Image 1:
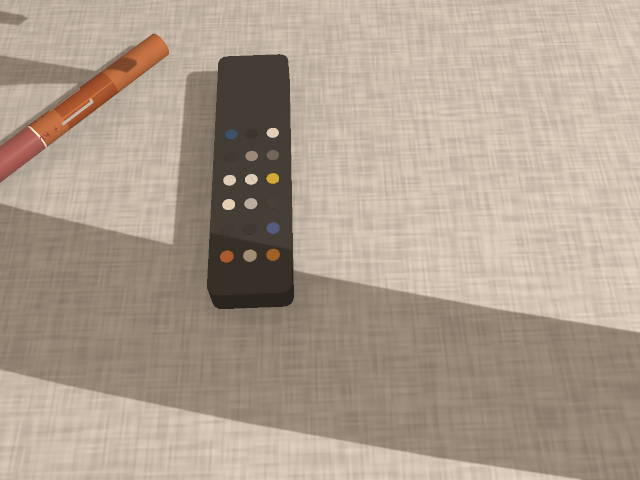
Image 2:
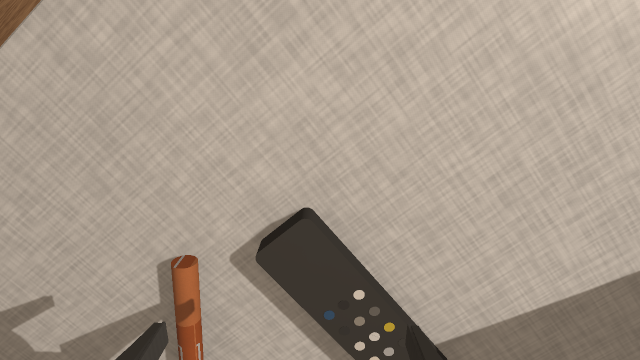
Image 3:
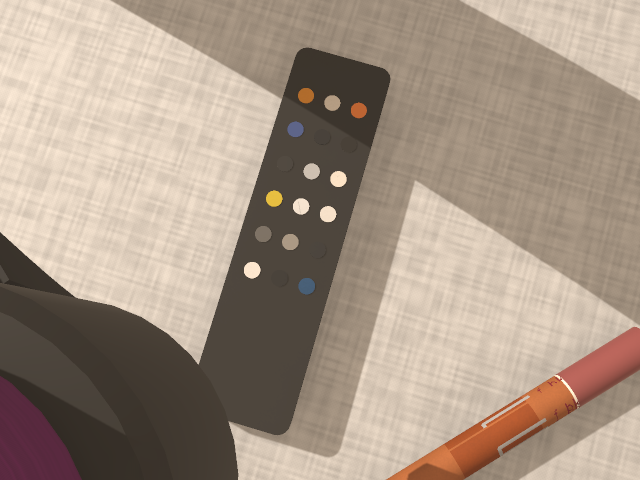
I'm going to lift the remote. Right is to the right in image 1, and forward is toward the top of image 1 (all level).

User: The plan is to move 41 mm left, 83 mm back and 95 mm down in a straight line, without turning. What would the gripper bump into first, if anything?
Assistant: The remote
